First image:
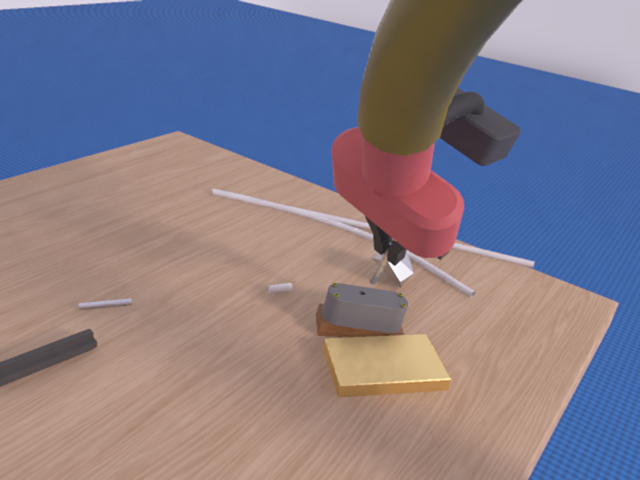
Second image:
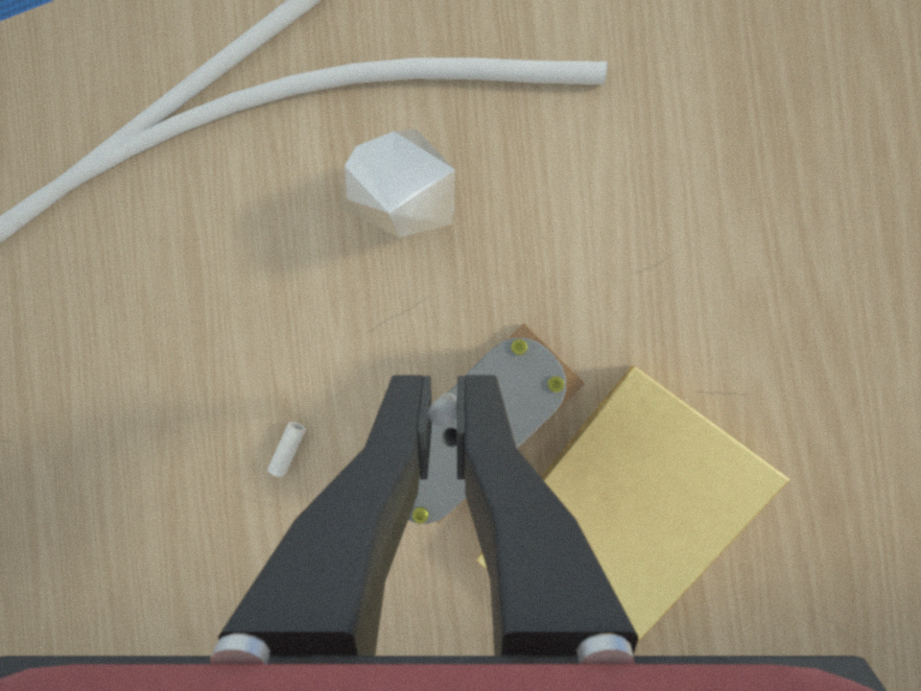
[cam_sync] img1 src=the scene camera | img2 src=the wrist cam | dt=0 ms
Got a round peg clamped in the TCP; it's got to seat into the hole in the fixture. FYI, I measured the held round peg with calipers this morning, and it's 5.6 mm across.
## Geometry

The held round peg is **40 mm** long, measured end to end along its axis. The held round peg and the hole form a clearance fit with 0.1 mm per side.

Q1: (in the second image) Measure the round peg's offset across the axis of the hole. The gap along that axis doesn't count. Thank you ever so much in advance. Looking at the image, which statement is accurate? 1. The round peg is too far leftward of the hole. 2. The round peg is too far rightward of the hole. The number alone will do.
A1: 2

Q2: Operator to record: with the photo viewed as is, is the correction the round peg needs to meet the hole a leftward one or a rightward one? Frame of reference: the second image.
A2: Leftward

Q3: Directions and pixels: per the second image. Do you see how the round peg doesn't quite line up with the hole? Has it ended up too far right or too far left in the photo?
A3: It's ended up too far right.

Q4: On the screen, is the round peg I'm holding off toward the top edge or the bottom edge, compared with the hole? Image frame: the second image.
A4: top

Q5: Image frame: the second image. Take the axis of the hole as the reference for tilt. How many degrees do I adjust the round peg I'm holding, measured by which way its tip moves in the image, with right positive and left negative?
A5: 10°

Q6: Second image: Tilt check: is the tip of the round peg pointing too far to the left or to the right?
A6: left

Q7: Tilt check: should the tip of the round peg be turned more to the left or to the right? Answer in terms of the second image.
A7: right
